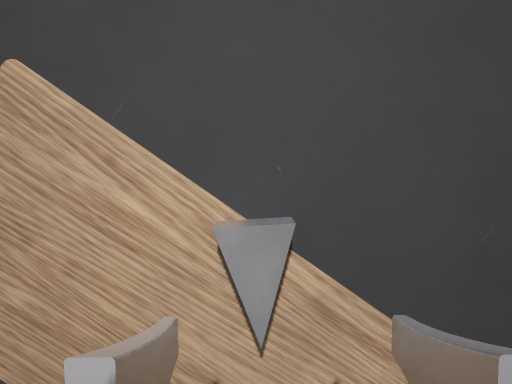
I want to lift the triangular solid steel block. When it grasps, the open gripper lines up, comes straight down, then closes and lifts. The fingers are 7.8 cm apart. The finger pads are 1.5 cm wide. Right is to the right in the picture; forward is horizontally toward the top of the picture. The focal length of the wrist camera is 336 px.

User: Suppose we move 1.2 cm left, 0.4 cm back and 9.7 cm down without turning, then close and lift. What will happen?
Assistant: It's held firmly, and lifts cleanly.

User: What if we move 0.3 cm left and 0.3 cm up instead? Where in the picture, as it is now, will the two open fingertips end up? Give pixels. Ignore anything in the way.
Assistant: (168, 342) and (388, 340)

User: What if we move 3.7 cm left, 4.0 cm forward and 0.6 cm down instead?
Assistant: (80, 223) and (288, 222)

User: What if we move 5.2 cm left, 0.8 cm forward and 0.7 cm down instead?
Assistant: (46, 306) and (248, 305)
